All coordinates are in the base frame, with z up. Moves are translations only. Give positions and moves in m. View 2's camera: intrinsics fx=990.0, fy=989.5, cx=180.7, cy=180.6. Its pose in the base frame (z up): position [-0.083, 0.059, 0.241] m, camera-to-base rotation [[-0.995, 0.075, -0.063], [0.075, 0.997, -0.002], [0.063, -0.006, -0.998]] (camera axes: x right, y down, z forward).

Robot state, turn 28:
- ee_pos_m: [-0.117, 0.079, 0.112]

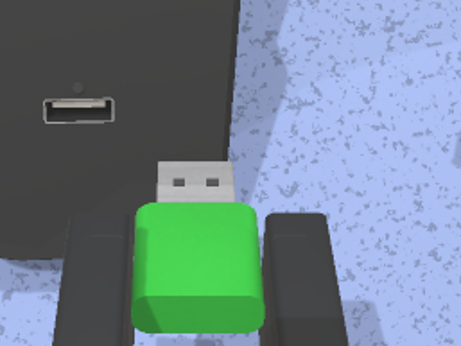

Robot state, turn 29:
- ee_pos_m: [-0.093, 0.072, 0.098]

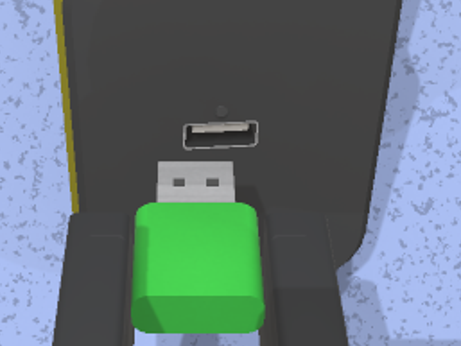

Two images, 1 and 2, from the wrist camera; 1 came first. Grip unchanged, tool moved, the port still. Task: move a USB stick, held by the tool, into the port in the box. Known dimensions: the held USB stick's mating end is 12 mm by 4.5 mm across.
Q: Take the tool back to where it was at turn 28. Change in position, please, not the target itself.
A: [-0.024, 0.007, 0.014]

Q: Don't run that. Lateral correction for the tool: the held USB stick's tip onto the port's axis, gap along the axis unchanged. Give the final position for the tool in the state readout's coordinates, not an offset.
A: [-0.098, 0.073, 0.097]
